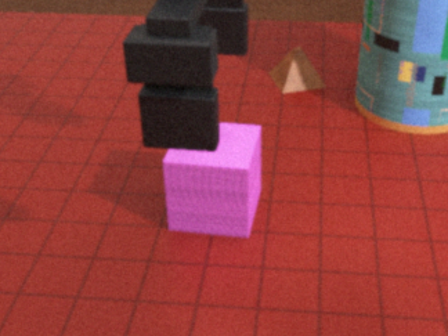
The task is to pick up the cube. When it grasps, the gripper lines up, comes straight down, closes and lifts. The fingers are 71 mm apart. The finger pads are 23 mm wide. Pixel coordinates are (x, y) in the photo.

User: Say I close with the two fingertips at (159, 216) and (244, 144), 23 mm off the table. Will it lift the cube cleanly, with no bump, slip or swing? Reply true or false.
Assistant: true
